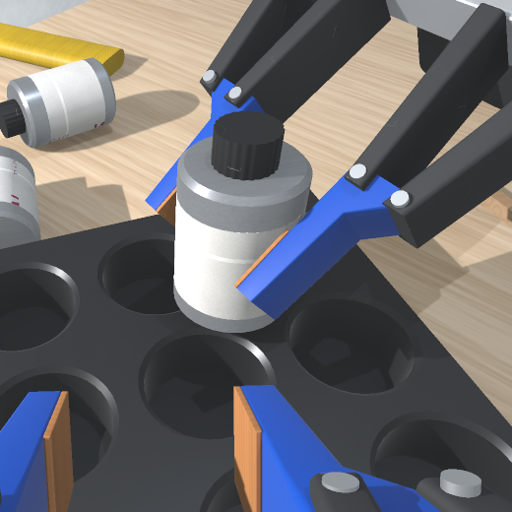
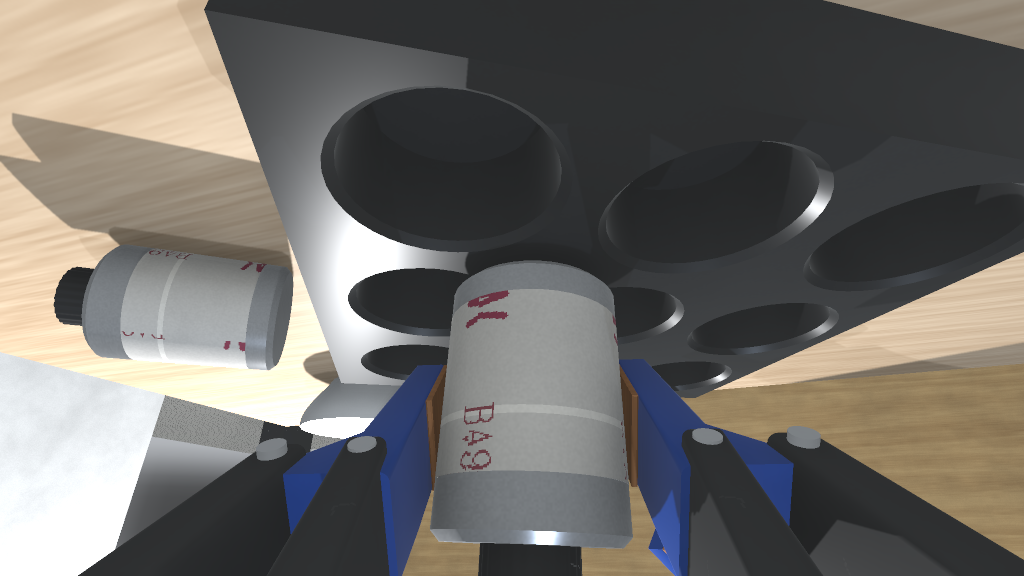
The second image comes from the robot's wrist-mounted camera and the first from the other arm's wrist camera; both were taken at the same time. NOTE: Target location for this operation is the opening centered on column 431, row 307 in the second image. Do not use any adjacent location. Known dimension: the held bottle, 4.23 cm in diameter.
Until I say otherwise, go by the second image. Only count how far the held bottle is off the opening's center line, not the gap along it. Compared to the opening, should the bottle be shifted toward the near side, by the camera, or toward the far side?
Toward the far side, 17 mm.
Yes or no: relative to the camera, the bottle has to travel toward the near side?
No
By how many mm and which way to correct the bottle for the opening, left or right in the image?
29 mm left
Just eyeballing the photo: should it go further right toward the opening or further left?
It should go further left.
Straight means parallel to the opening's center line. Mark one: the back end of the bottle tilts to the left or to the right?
left
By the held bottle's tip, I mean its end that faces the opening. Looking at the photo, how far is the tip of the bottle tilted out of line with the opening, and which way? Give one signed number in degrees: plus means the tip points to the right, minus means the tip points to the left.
3°
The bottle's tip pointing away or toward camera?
away
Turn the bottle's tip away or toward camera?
toward
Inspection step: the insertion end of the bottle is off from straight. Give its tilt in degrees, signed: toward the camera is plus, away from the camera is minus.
-2°
